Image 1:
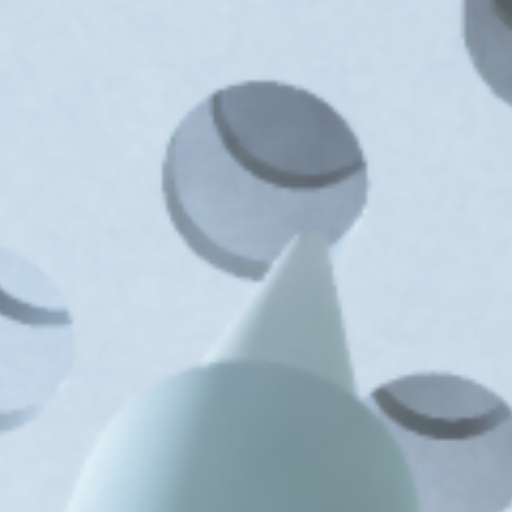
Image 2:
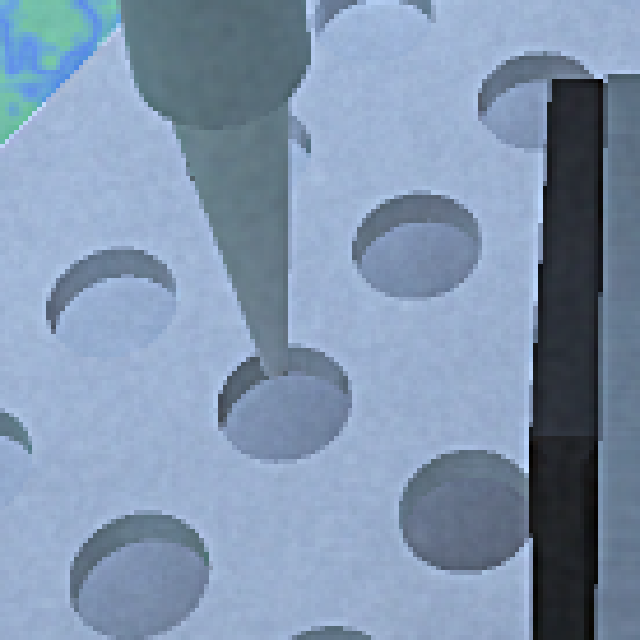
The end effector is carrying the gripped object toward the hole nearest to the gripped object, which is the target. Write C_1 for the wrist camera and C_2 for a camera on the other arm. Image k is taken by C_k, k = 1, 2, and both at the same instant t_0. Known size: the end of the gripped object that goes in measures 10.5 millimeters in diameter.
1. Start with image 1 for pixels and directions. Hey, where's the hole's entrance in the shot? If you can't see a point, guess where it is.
(265, 182)

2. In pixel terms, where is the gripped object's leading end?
(308, 249)

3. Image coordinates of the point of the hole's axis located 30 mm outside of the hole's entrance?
(200, 327)

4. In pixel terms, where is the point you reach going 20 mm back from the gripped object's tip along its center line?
(285, 356)

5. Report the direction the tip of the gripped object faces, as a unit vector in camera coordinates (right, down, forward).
[-0.02, -0.27, 0.96]

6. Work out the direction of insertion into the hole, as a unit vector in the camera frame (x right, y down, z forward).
[0.01, -0.27, 0.96]

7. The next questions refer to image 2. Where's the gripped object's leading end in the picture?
(275, 366)

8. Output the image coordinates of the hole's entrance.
(284, 403)

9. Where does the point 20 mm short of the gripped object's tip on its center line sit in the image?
(251, 230)

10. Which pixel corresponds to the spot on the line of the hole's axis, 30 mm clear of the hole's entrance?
(246, 196)

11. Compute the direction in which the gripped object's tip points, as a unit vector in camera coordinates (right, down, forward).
[0.03, 0.73, 0.68]

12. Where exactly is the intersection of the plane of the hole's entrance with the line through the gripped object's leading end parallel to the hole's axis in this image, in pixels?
(288, 438)

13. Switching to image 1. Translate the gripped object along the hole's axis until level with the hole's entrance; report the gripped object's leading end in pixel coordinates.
(325, 201)

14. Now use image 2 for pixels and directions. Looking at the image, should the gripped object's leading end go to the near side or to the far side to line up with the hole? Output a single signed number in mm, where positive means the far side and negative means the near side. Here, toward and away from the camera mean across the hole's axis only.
3.7

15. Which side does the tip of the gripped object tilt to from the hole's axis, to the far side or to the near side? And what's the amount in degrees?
far side, 2 degrees

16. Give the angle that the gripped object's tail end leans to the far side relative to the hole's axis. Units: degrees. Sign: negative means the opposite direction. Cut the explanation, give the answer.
-2

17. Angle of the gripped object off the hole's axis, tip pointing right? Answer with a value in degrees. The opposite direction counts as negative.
0

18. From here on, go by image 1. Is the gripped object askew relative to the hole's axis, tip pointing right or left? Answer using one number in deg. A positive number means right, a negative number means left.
-2

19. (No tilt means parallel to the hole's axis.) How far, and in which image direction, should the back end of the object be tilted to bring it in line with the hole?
2° to the left

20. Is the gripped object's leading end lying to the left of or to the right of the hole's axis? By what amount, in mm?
right, 3.5 mm

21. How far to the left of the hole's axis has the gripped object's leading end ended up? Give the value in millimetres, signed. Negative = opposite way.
-3.5
